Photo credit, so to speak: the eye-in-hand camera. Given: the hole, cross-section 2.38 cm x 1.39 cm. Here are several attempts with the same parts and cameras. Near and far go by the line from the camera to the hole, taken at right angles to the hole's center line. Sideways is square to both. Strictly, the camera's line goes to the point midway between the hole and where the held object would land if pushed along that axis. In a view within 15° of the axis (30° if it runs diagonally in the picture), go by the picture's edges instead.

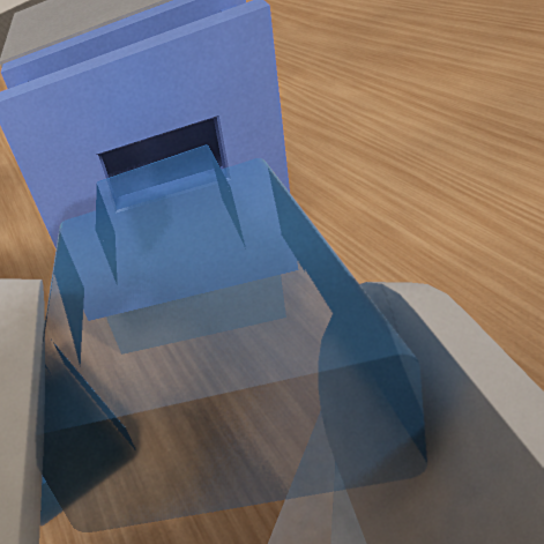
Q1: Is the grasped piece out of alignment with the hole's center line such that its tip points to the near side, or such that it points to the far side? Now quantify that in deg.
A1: 9° to the far side
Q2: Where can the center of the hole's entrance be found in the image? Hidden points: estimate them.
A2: [164, 167]

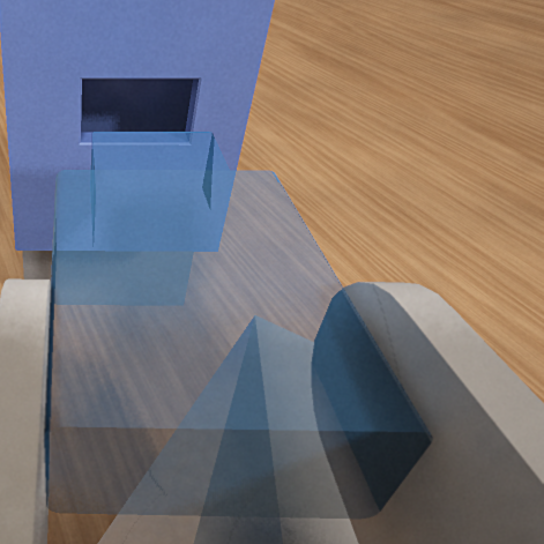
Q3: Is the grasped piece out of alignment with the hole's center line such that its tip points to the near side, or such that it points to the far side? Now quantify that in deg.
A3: 0°
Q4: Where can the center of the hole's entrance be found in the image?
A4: [137, 112]

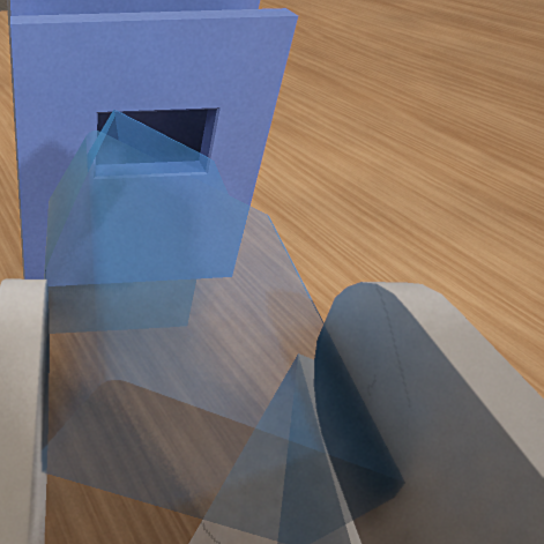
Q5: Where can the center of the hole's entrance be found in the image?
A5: [154, 144]

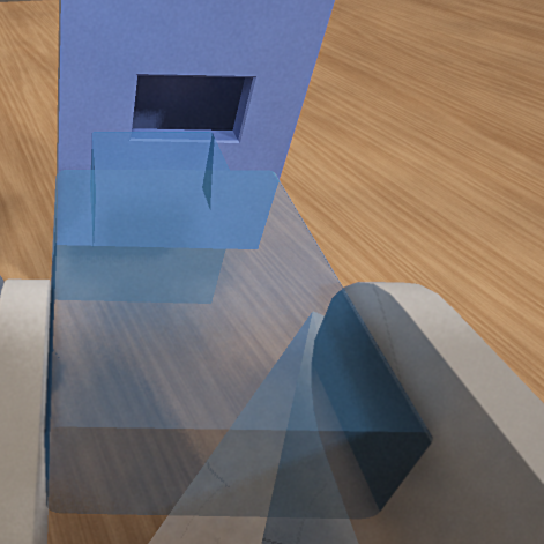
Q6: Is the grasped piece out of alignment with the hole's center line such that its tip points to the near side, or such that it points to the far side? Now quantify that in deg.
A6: 0°
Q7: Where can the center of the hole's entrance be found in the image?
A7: [190, 109]

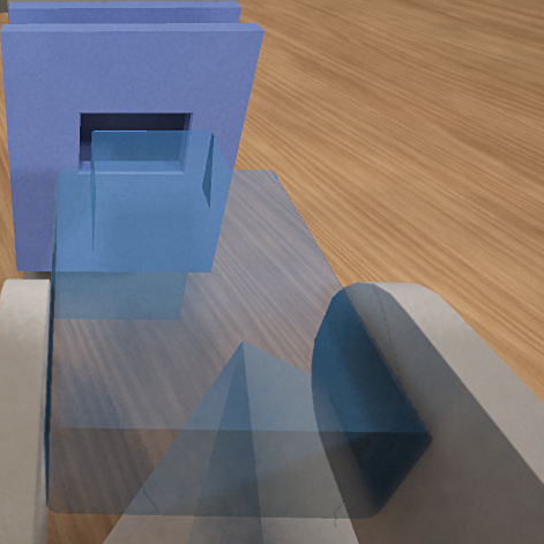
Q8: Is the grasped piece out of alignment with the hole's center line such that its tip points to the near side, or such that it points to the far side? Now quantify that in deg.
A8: 0°
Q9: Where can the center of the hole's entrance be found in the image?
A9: [133, 144]

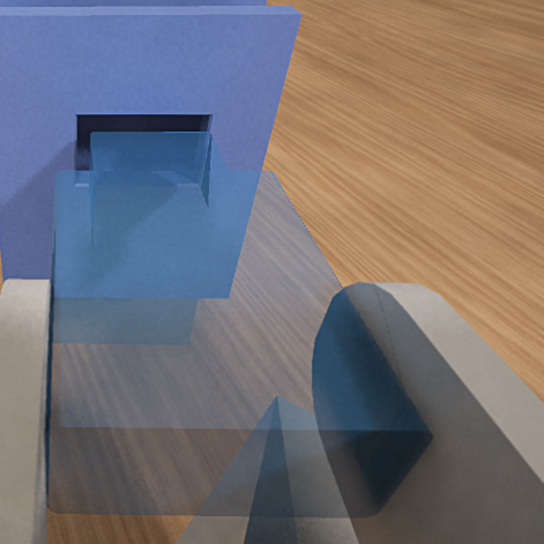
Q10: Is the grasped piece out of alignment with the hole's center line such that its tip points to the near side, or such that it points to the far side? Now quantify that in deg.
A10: 0°
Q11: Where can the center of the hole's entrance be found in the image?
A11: [139, 152]
